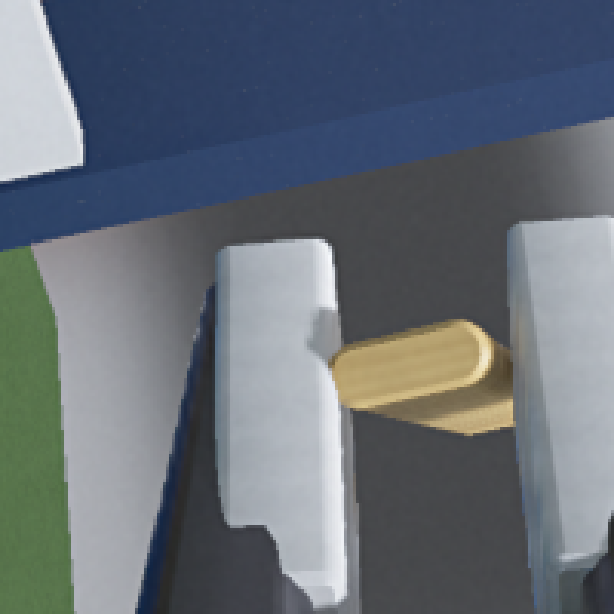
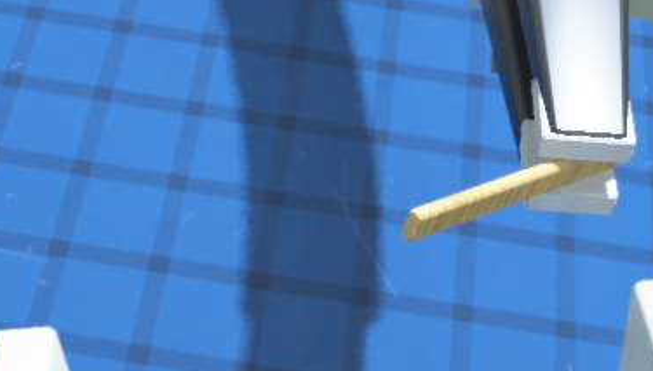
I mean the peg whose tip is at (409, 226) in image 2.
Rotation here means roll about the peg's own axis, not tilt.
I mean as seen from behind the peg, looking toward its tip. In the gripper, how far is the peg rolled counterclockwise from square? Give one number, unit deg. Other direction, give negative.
+8

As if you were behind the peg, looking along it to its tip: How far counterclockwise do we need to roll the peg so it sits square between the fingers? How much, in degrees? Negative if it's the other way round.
-8
